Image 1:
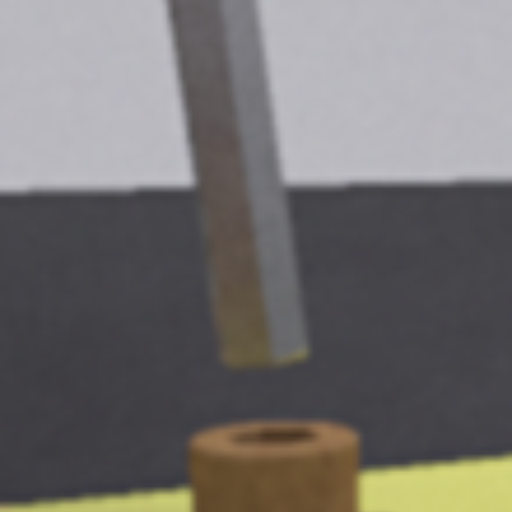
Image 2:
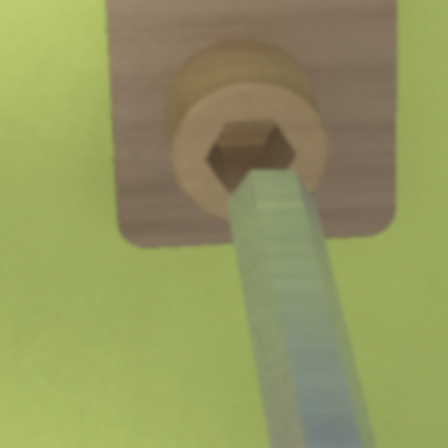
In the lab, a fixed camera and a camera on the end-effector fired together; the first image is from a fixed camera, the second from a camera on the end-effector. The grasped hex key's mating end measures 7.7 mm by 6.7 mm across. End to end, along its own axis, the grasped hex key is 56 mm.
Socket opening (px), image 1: [273, 436]
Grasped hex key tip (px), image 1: [264, 360]
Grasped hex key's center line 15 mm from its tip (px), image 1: [237, 180]
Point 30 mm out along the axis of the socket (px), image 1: [256, 74]
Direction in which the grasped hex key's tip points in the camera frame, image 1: [0.14, 0.96, 0.23]
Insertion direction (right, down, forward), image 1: [0.04, 0.98, 0.20]
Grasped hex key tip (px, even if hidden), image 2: [270, 199]
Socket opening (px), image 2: [250, 156]
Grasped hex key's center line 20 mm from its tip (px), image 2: [302, 349]
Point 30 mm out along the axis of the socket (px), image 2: [292, 344]
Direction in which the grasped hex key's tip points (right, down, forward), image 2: [-0.02, -0.44, 0.90]
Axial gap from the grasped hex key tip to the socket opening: 6.7 mm
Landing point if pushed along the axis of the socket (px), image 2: [261, 163]
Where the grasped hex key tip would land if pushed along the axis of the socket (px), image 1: [268, 439]

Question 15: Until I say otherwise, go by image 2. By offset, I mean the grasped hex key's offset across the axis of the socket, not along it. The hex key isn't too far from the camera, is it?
Yes, it is.

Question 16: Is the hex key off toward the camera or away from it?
away

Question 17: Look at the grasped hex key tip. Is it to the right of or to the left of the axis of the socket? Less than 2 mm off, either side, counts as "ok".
ok

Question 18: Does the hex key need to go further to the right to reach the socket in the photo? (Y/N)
N

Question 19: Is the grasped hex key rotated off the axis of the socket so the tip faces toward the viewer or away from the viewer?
Toward

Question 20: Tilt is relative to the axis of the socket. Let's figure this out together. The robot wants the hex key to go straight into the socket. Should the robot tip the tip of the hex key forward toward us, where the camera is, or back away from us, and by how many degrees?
Back away from us, 6 degrees.

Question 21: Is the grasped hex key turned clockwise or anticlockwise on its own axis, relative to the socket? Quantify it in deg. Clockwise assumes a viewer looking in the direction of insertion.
3° clockwise
